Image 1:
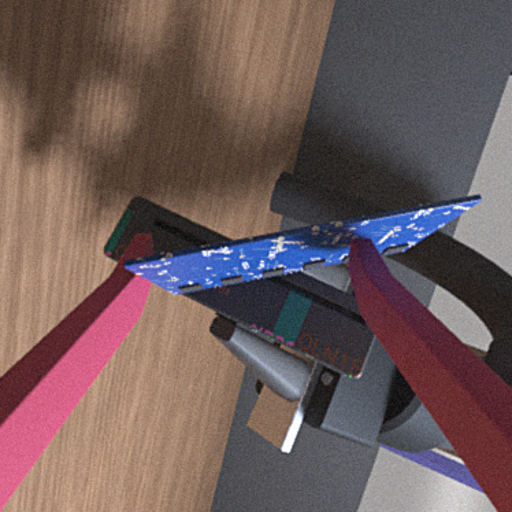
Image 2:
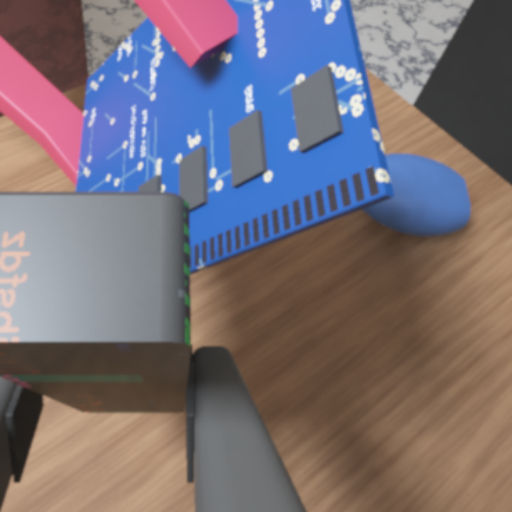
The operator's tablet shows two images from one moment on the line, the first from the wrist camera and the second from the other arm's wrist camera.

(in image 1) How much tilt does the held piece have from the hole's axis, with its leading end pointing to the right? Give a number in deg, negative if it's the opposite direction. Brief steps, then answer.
Leading end at (289, 271)
50 mm back along its center line: (299, 244)
If it were straight, that would be at (299, 243)
The difference has a component of 0.5 px to the right
At about 3.74 px/mm, that's 0.5 / 3.74 = 0.1 mm
Its tail end leans asin(0.1 / 50) = 0° that way
Answer: 0
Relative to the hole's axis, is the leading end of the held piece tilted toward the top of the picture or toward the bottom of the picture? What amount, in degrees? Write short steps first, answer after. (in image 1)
Leading end at (289, 271)
50 mm back along its center line: (299, 244)
If it were straight, that would be at (299, 243)
The difference has a component of 0.6 px toward the bottom of the picture
At about 3.69 px/mm, that's 0.6 / 3.69 = 0.2 mm
Its tail end leans asin(0.2 / 50) = 0° that way
Answer: 0°
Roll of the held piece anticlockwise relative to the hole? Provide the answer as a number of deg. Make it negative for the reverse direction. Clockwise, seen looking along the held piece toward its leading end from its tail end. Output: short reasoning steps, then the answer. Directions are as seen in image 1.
Across its leading end, its midline runs from (180, 291) to (396, 250)
Matched to the hole, that would run from (192, 225) to (394, 320)
So it's rolled about 36° anticlockwise
Answer: 36
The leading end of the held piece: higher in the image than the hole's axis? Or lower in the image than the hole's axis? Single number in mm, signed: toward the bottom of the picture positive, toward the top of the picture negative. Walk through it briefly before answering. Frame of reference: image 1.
Leading end at (289, 271), hole at (255, 269)
Gap along the axis ≈ 0.2 mm
Pushed straight in, it lands at (289, 271)
Its miss has a component of 2.3 px toward the bottom of the picture
Scale that way ≈ 2.73 px/mm
Offset = 2.3 / 2.73 = 0.8 mm
Answer: 0.8
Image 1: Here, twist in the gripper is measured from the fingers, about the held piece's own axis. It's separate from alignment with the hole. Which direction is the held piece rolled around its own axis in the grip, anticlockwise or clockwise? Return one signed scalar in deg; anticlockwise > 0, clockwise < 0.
10
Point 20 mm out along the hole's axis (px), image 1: (254, 259)
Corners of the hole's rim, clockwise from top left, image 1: (159, 220), (362, 316), (360, 321), (156, 225)
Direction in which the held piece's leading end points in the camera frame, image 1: [0.02, 0.32, 0.95]
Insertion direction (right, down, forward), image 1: [0.03, 0.32, 0.95]
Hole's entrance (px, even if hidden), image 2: (150, 297)
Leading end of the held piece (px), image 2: (174, 279)
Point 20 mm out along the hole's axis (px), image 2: (153, 199)
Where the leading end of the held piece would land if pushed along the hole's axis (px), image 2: (174, 280)
